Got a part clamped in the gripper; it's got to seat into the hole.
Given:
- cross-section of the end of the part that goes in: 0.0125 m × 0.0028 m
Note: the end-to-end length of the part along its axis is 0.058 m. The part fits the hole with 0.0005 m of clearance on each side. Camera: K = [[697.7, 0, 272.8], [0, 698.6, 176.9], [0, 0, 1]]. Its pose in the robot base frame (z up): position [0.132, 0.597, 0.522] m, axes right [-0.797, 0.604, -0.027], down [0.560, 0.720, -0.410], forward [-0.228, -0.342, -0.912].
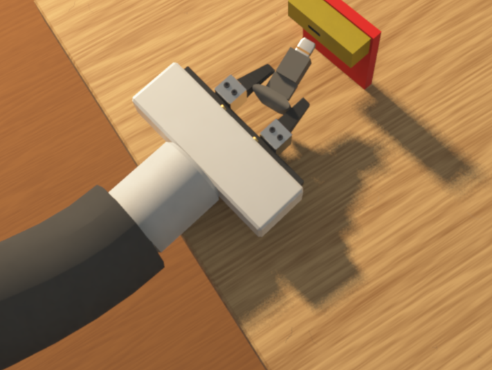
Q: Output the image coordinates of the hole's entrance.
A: [314, 30]

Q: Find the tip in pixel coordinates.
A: [309, 41]

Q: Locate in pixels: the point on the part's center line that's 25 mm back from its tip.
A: [292, 69]

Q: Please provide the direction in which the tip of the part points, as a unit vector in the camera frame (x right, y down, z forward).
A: [0.53, -0.85, 0.01]

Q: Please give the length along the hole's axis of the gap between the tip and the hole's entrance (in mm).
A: 6.2

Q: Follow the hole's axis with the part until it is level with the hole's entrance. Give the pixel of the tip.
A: [315, 36]

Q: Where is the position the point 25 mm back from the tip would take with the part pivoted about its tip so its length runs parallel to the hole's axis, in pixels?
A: [286, 60]

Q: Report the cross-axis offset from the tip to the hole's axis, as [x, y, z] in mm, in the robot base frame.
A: [0.2, -1.8, 5.3]

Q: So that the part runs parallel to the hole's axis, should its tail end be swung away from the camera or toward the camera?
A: toward

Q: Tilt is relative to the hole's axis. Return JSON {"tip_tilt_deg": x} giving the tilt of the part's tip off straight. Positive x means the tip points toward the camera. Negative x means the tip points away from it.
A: {"tip_tilt_deg": 12.5}

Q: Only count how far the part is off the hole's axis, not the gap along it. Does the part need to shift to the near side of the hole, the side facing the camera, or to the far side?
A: near

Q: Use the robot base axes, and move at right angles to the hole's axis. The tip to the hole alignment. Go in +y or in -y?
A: -y

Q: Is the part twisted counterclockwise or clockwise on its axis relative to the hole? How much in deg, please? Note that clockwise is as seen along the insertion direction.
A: Unclear from this view: somewhere between 14.0° clockwise and 14.0° counterclockwise. I'd look again from closer, or from another side.

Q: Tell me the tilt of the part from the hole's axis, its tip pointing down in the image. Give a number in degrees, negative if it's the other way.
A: -18.5

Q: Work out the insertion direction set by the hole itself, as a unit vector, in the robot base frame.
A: [-0.99, -0.11, 0.00]

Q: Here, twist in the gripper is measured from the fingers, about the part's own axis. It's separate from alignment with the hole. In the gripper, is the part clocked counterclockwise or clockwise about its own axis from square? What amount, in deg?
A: Unclear from this view: probably between 13.0° clockwise and 16.0° counterclockwise. I'd look again from closer, or from another side.

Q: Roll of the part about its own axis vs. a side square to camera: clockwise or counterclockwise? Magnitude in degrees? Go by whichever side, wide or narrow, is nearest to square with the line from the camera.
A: Can't tell exactly from this view: probably between 6.0° clockwise and 23.0° counterclockwise. I'd look again from closer, or from another side.
